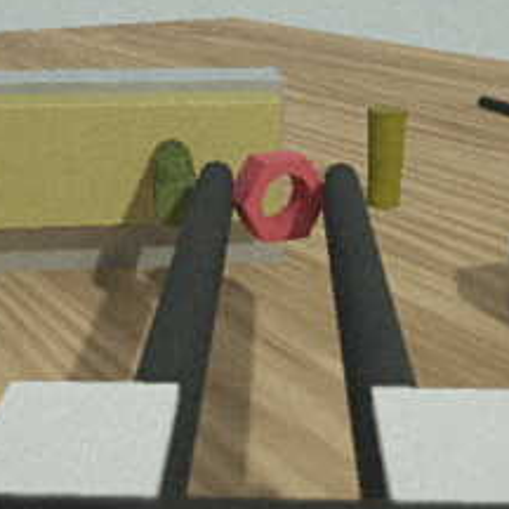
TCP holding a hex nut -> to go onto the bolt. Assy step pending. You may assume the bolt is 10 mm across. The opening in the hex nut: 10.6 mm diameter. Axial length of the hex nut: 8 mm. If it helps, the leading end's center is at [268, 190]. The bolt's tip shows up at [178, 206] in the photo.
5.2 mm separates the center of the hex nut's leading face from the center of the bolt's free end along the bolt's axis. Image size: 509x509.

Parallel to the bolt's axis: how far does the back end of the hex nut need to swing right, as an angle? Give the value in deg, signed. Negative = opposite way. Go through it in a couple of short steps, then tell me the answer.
Leading end at [268, 190]
10 mm back along its center line: [291, 203]
If it were straight, that would be at [275, 205]
The difference has a component of 15.9 px right
At about 5.25 px/mm, that's 15.9 / 5.25 = 3.0 mm
Its back end leans asin(3.0 / 10) = 17° that way, so its leading end points left
So: -17

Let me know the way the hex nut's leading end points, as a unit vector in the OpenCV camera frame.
[-0.44, -0.24, 0.86]

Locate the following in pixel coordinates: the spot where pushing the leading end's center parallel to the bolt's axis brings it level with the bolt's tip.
[264, 183]
